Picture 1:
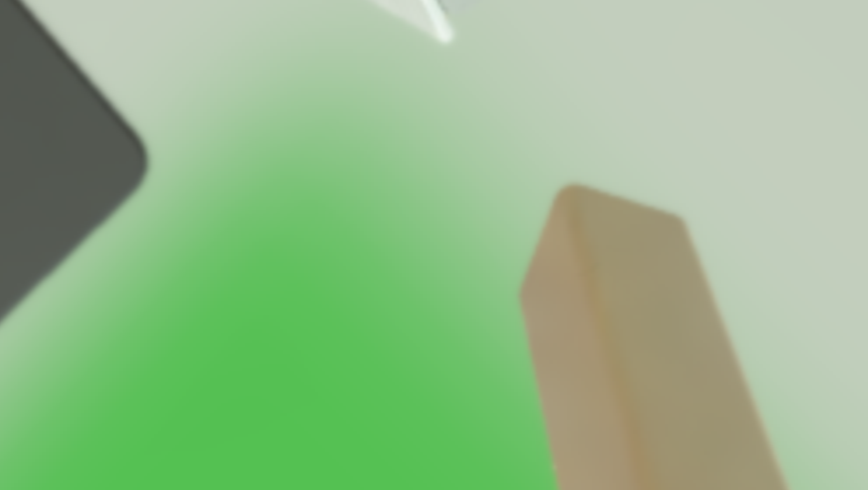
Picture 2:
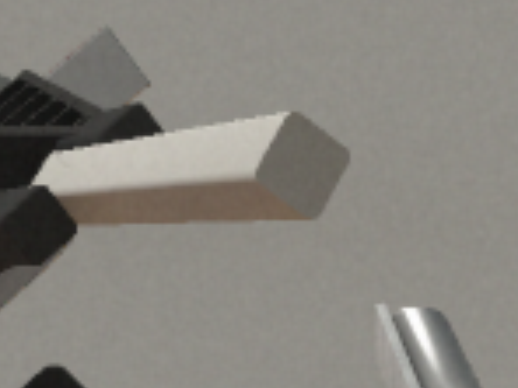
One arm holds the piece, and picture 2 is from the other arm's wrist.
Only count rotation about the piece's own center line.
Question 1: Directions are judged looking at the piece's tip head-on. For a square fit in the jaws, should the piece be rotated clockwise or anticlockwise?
Clockwise

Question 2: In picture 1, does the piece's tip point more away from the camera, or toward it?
Away

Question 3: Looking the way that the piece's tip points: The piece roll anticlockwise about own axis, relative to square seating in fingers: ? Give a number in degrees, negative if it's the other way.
-18
